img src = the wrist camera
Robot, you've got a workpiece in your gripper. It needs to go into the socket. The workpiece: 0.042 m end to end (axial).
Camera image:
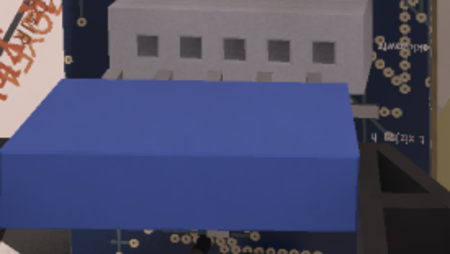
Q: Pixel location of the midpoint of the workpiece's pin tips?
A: (215, 78)
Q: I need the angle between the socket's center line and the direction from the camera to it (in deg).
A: 24°
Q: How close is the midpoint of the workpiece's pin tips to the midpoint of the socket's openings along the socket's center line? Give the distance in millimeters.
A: 13.0 mm
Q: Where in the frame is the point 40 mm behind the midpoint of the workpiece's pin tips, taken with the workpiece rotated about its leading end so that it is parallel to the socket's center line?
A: (123, 207)
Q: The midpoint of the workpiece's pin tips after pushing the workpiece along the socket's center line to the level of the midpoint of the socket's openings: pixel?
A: (234, 50)
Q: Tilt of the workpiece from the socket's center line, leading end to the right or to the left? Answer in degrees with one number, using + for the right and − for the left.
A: -10
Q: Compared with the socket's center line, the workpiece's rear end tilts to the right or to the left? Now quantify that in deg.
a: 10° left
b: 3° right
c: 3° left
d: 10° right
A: d
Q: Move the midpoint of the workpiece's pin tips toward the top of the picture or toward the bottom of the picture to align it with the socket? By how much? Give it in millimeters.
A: 0.0 mm
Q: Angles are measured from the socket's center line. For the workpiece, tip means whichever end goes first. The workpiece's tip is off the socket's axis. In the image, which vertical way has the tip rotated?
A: Down
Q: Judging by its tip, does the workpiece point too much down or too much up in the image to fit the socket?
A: down
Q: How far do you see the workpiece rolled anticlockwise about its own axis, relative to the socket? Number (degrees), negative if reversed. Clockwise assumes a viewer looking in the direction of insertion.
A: -2
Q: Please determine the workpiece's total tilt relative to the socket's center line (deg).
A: 11°
